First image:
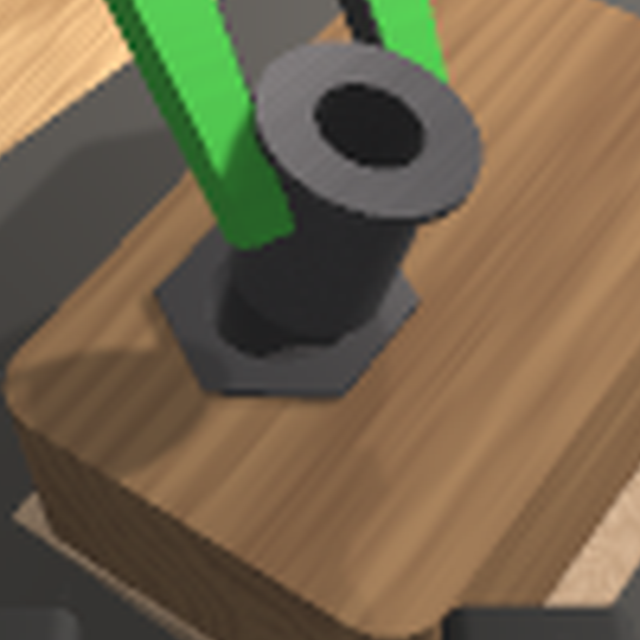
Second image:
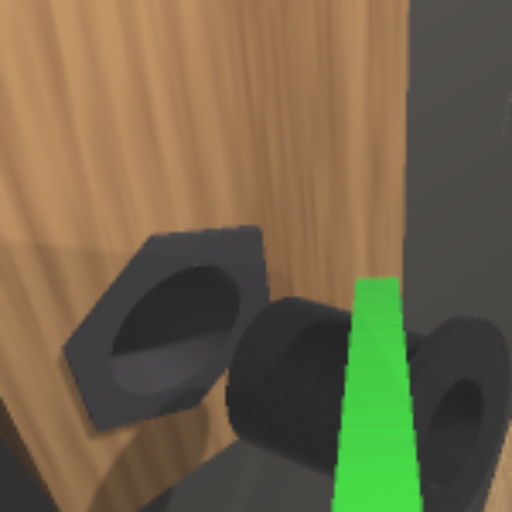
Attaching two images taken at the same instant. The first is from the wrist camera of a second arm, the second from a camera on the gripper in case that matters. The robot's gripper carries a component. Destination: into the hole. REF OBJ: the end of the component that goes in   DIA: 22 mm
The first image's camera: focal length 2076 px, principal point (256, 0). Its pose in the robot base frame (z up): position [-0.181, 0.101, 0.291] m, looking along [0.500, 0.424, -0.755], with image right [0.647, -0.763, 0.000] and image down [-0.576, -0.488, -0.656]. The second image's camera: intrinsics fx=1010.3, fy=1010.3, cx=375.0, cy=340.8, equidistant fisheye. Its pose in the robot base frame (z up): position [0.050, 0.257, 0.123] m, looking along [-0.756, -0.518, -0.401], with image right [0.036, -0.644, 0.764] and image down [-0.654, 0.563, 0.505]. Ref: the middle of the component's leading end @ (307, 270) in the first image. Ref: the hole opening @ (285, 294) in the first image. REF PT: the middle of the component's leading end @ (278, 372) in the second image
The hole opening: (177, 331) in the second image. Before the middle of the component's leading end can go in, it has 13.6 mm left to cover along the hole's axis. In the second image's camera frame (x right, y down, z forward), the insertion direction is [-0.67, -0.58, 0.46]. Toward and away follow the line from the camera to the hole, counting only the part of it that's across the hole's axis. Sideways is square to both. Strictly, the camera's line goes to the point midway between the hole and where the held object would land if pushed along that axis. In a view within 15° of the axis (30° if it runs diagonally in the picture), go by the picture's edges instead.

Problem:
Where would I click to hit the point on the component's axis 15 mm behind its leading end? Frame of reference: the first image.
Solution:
(339, 196)

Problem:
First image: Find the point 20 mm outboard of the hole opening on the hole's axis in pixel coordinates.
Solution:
(271, 203)

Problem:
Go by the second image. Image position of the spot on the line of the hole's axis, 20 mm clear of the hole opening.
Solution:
(264, 419)

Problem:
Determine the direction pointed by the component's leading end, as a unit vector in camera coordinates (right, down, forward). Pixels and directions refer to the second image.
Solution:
[-0.82, -0.25, 0.51]

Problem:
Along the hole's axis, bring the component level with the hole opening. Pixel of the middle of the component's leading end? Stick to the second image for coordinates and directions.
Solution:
(220, 317)

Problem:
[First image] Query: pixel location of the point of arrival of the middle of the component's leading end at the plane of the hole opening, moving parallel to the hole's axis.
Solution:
(316, 331)

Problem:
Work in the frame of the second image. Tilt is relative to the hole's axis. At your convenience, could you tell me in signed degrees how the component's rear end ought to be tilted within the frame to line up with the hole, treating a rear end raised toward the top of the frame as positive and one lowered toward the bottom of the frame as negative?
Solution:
-19°

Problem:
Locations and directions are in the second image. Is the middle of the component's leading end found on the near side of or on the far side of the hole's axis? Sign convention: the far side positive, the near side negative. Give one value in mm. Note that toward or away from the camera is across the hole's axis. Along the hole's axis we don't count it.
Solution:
+5

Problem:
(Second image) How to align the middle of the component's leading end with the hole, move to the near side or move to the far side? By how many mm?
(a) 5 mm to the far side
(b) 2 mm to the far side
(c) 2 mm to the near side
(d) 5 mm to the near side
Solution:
d

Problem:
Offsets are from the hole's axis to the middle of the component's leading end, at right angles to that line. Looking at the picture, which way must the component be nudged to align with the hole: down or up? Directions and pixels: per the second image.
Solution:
Down

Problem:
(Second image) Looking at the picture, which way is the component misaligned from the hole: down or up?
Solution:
Up
